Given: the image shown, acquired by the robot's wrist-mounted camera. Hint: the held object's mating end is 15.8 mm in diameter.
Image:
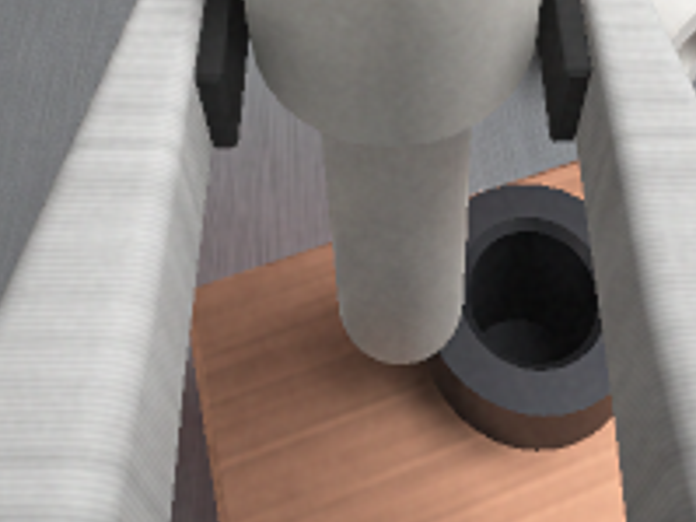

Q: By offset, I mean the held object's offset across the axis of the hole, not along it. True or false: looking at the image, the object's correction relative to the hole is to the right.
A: True

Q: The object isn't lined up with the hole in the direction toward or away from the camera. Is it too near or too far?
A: Too near

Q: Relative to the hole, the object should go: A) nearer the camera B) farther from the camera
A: B

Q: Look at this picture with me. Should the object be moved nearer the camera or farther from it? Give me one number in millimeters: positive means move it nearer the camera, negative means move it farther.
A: -3.1 mm
